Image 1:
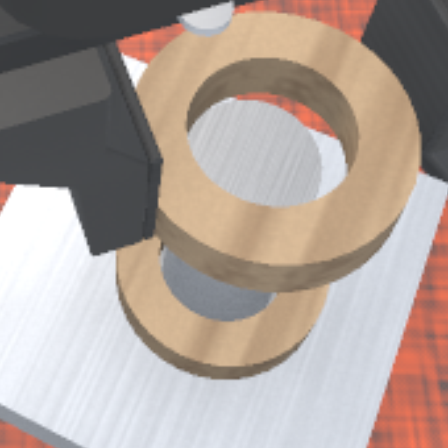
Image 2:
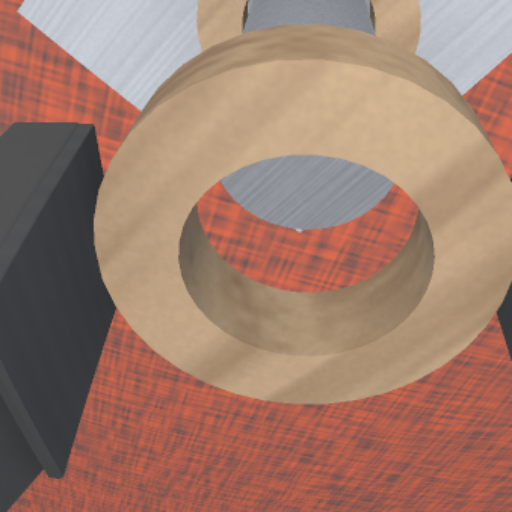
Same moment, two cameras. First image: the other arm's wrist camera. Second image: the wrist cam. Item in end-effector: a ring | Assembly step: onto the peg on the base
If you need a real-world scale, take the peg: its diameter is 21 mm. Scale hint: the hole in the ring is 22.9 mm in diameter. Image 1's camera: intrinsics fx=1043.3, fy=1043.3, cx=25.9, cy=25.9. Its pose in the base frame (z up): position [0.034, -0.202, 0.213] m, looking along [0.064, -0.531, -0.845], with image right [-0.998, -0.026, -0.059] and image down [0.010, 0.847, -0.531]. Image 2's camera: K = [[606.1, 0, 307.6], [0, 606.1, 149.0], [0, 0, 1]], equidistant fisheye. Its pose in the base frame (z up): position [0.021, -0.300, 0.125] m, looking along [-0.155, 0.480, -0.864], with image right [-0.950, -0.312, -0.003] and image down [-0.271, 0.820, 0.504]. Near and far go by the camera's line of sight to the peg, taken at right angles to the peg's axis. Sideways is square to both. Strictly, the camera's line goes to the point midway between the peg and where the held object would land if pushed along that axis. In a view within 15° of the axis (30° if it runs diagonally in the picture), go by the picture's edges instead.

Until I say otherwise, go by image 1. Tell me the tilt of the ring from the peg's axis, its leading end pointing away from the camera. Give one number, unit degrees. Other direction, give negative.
-2
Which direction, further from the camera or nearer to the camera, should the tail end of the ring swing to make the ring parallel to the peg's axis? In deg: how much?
nearer, 2 degrees
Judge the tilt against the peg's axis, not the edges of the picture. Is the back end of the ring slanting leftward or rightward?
It slants leftward.
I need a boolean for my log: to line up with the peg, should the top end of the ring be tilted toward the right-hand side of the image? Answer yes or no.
yes
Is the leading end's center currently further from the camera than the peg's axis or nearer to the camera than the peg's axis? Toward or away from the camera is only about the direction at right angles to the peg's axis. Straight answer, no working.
nearer
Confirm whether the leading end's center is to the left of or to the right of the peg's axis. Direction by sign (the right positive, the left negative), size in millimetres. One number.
+1.9
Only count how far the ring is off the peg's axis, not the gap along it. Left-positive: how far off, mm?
-1.9 mm
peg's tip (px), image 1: (250,161)
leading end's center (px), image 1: (263,162)
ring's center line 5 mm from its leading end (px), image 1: (267,145)
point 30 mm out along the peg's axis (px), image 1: (279,60)
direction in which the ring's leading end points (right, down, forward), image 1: [0.08, 0.57, 0.82]
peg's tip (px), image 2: (307,152)
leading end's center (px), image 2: (307,208)
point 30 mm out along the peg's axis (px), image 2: (306,374)
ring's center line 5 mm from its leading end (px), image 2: (306,236)
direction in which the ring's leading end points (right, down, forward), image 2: [0.01, -0.46, 0.89]
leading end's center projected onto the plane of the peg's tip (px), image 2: (307,176)
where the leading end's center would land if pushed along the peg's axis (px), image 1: (258,179)
